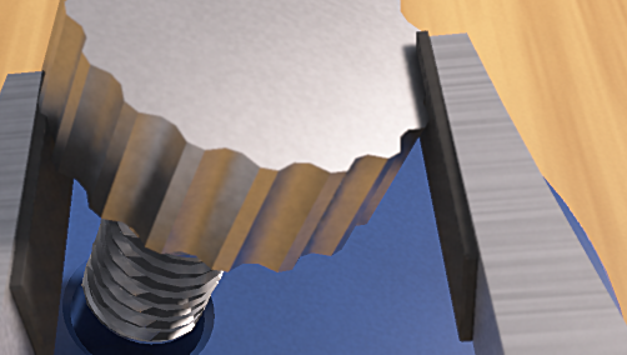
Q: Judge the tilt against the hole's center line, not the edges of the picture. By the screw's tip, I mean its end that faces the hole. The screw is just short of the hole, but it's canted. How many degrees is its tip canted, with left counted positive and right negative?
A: +7°

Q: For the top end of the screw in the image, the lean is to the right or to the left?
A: right

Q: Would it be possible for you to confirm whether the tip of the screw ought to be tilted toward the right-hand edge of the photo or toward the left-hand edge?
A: It ought to be tilted toward the right-hand edge.
